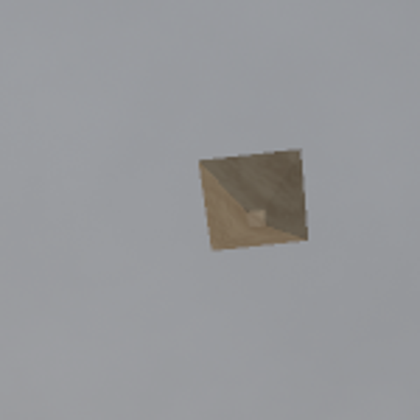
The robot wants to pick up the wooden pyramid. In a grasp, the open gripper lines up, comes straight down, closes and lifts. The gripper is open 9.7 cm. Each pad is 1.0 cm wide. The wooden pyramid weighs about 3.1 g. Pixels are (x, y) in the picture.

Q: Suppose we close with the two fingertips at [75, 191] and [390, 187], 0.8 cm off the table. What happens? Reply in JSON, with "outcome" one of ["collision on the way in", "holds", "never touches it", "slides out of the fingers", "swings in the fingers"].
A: {"outcome": "slides out of the fingers"}
